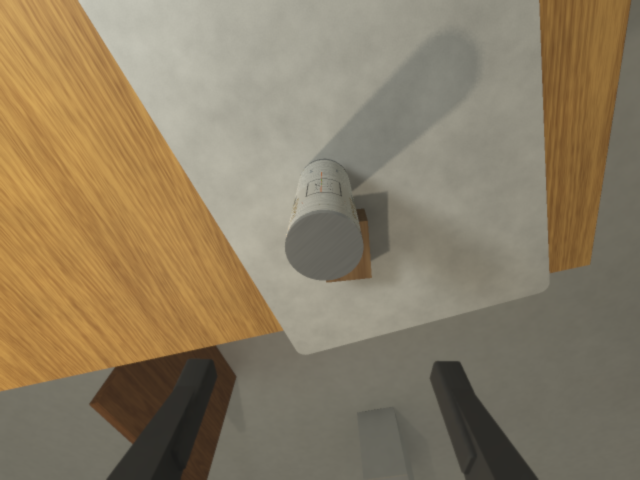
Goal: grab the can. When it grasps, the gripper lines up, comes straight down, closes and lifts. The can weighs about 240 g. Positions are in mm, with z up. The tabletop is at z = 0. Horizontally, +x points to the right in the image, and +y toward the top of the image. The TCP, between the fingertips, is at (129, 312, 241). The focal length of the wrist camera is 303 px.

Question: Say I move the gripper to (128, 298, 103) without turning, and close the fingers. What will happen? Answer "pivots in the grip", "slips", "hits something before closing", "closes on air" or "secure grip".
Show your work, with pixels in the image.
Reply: Open fingertips: (274, 225) and (370, 225)
Their height above the table: 103 mm
Way in: clear.
The fingers overlap it by 31 mm from their tips.
Width at the pads: 52 mm
Once gripped, the pads press on it head-on.
Weight: about 240 g
Center of mass: (324, 209), 2 mm horizontally from the middle of where it's gripped
The pads can hold that.
Answer: secure grip

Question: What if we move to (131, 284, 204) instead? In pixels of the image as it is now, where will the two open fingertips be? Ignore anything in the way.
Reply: (253, 343) and (402, 344)

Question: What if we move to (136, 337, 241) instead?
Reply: (227, 313) and (471, 315)
